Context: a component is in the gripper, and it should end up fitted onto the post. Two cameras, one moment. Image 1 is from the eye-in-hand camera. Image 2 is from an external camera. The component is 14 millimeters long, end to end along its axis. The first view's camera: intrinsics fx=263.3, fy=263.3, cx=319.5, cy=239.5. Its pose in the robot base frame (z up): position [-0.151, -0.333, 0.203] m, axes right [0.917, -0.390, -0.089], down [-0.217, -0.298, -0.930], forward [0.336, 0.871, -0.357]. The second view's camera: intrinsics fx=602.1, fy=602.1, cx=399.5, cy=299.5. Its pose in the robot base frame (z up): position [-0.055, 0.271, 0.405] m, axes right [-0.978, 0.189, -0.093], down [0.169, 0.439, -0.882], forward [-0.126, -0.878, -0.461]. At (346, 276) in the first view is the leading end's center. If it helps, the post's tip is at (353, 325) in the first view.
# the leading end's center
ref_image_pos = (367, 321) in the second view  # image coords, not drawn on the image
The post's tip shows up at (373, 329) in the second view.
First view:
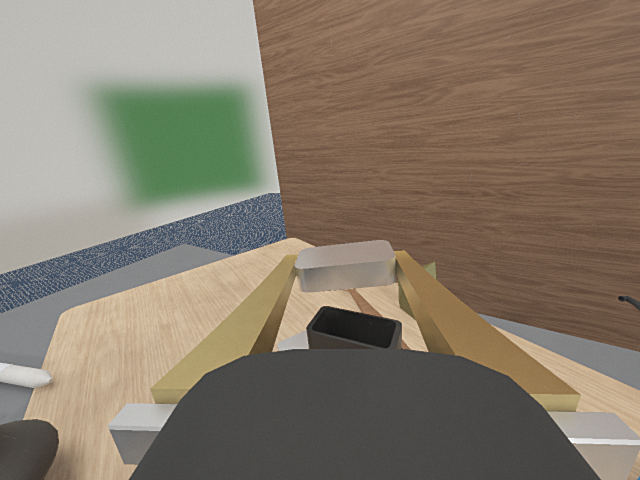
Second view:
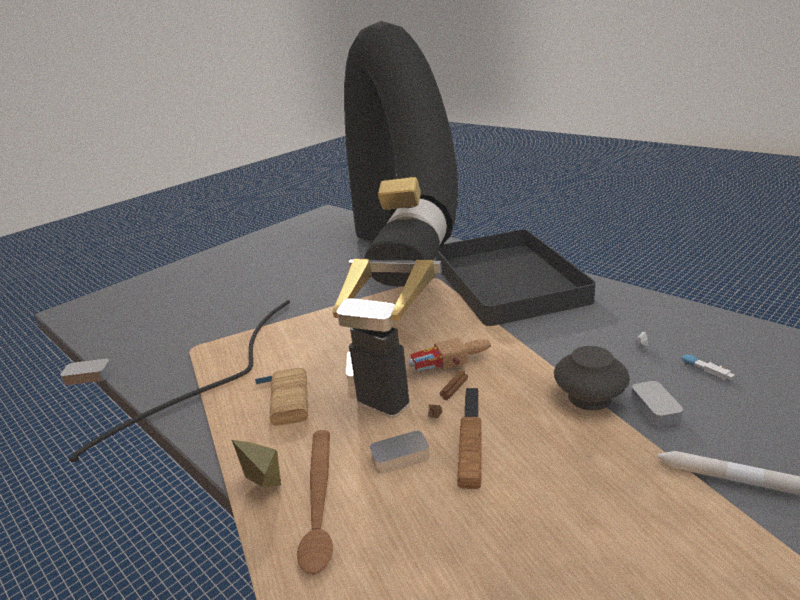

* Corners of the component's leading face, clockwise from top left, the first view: (304, 269), (389, 260), (399, 284), (297, 294)
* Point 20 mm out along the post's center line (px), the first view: (351, 292)
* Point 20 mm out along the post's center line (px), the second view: (371, 311)
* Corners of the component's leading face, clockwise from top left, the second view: (347, 310), (397, 316), (388, 332), (336, 326)
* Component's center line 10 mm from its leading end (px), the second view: (366, 312)
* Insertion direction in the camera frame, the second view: [0.09, 0.88, 0.46]
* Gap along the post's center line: 19.0 mm
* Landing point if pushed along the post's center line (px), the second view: (369, 338)
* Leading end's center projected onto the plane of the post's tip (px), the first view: (348, 305)
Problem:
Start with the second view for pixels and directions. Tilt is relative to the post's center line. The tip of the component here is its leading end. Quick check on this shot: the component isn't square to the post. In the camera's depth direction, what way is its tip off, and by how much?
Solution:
Away from the camera, 3°
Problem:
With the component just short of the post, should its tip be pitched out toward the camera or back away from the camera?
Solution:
Out toward the camera
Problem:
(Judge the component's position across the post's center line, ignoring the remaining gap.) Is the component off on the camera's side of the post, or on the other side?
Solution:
the camera's side
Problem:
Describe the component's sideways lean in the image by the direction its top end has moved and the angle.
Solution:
Right, 3°
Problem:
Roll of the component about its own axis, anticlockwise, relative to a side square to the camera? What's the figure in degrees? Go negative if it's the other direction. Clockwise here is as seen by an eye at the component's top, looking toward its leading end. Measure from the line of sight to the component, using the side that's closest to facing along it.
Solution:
-21
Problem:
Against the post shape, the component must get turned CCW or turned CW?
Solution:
CW
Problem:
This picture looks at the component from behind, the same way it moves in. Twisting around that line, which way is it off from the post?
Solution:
Counterclockwise.
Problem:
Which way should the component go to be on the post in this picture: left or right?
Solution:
right
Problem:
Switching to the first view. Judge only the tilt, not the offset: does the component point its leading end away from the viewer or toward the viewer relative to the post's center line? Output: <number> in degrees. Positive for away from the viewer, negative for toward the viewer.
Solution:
-1
